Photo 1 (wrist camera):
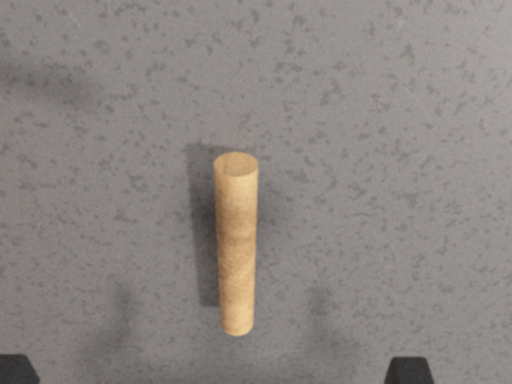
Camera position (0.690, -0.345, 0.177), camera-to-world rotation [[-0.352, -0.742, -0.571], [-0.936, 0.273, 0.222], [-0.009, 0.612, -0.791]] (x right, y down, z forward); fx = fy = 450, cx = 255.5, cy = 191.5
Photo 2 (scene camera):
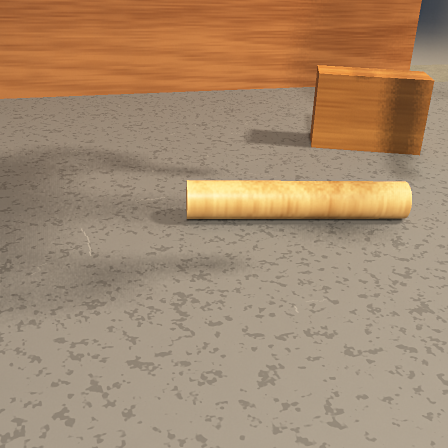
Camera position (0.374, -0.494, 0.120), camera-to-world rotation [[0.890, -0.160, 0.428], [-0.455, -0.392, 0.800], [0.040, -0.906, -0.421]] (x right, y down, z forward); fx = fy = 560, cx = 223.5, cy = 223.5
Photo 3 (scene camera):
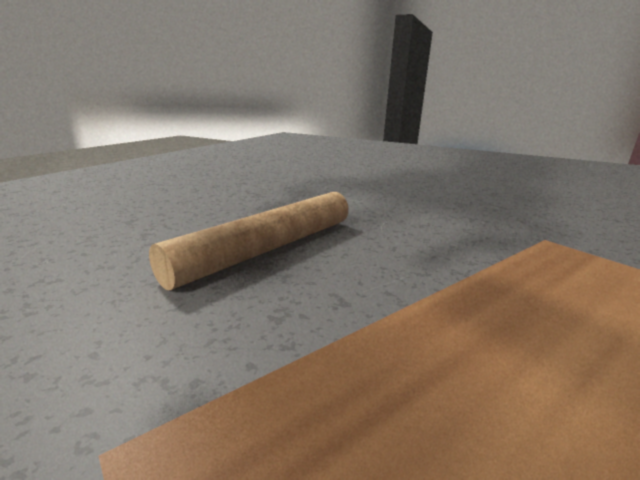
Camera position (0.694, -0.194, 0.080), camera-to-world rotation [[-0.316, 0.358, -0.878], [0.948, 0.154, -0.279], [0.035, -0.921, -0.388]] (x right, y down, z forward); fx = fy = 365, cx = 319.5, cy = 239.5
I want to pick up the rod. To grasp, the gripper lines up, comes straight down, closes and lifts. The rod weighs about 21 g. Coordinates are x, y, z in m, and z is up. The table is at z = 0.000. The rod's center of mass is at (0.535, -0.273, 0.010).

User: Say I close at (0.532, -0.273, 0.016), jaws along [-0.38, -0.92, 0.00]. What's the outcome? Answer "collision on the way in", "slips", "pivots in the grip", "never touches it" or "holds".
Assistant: slips
